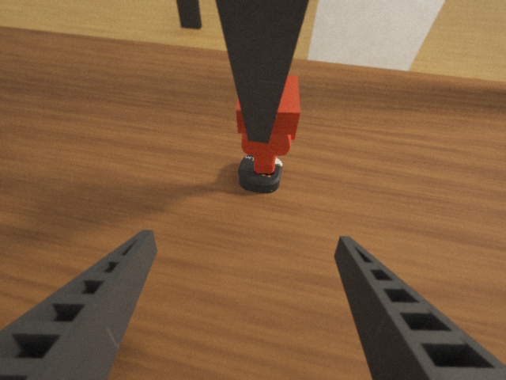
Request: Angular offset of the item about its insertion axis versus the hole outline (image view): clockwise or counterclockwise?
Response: counterclockwise
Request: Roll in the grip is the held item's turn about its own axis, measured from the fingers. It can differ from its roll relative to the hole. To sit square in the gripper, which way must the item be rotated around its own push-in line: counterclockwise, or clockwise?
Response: It must be rotated clockwise, by 8 degrees.
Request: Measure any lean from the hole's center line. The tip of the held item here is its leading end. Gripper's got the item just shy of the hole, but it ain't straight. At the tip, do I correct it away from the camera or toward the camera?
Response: Toward
